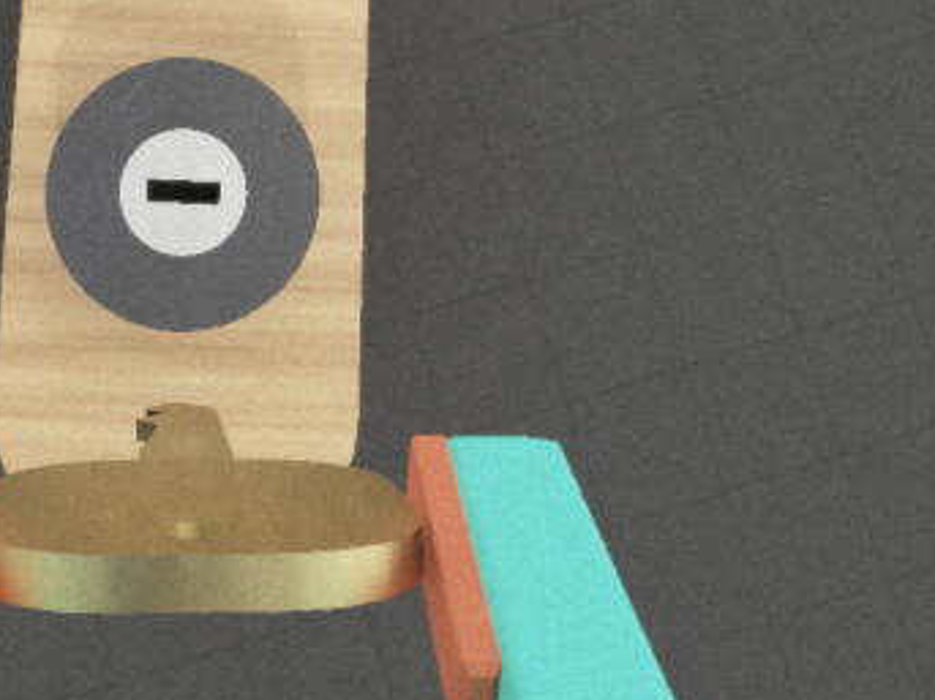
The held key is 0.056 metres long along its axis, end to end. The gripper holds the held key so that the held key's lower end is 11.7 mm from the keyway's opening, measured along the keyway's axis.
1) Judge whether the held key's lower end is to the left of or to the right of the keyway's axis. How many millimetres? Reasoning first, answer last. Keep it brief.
Tip at (175, 413), keyway at (183, 191)
Gap along the axis ≈ 11.7 mm
Pushed straight in, it lands at (177, 405)
Its miss has a component of 4.2 px left
Scale that way ≈ 9.8 px/mm
Offset = 4.2 / 9.8 = 0.4 mm
So: left, 0.4 mm

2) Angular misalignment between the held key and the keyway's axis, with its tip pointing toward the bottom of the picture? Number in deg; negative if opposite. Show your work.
Tip at (175, 413)
50 mm back along its center line: (199, 554)
If it were straight, that would be at (160, 477)
The difference has a component of 78.0 px toward the bottom of the picture
At about 19.1 px/mm, that's 78.0 / 19.1 = 4.1 mm
Its upper end leans asin(4.1 / 50) = 5° that way, so its tip points toward the top of the picture
So: -5

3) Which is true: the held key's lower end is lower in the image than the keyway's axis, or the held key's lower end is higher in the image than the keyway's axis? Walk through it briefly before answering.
Tip at (175, 413), keyway at (183, 191)
Gap along the axis ≈ 11.7 mm
Pushed straight in, it lands at (177, 405)
Its miss has a component of 213.2 px toward the bottom of the picture
Scale that way ≈ 9.94 px/mm
Offset = 213.2 / 9.94 = 21.4 mm
So: lower

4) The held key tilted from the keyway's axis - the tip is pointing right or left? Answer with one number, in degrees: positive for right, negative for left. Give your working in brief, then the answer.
Tip at (175, 413)
50 mm back along its center line: (199, 554)
If it were straight, that would be at (160, 477)
The difference has a component of 39.9 px right
At about 18.27 px/mm, that's 39.9 / 18.27 = 2.2 mm
Its upper end leans asin(2.2 / 50) = 3° that way, so its tip points left
So: -3

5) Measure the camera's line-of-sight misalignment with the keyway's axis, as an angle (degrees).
5 deg
